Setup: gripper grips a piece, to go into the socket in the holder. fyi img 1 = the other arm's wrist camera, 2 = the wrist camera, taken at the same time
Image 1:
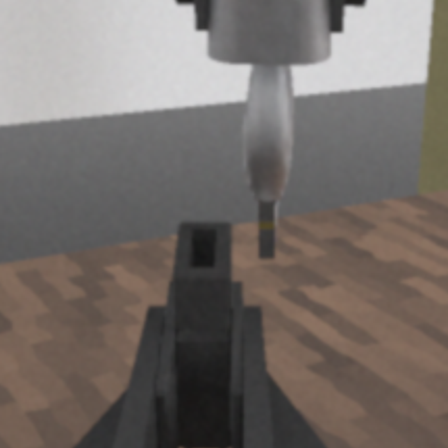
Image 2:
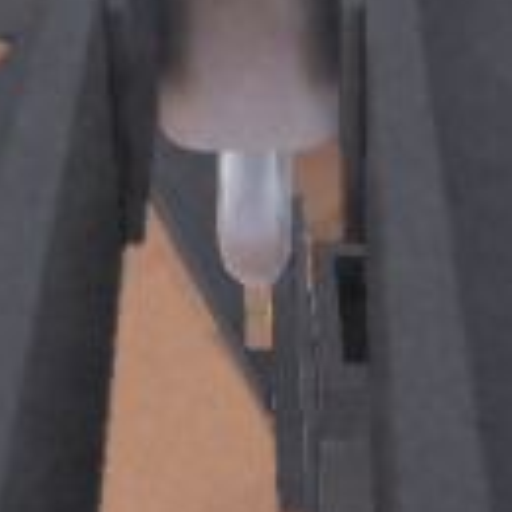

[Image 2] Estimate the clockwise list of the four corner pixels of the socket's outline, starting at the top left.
(333, 254), (369, 252), (381, 360), (343, 362)
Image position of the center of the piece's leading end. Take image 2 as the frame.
(260, 301)
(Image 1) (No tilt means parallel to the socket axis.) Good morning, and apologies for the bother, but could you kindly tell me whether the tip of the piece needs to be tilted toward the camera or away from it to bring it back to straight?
Toward
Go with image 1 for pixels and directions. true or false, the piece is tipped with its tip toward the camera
false
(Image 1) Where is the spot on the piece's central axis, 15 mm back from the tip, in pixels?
(269, 109)
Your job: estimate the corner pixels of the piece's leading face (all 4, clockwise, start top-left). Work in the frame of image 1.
(261, 221), (276, 222), (274, 259), (258, 258)
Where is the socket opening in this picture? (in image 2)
(357, 306)
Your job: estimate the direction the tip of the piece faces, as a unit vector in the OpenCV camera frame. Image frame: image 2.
[0.02, 0.80, 0.60]
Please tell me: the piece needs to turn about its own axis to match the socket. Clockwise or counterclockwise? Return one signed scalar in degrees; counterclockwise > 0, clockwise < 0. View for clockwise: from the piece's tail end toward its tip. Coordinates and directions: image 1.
+3
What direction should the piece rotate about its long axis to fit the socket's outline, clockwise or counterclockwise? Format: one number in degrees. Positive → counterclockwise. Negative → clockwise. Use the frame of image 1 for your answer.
+3
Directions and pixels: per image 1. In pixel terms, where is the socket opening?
(203, 245)
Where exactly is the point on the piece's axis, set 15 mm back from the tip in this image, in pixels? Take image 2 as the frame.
(254, 155)
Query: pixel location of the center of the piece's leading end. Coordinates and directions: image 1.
(267, 240)
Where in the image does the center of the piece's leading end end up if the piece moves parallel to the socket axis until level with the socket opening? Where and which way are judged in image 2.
(260, 308)
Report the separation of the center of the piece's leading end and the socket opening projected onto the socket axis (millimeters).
0.8
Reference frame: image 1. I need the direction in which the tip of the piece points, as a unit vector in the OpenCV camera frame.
[0.00, 0.86, 0.52]
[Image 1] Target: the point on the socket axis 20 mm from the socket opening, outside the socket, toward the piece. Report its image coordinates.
(199, 65)
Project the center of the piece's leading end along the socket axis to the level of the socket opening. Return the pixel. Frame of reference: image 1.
(267, 246)
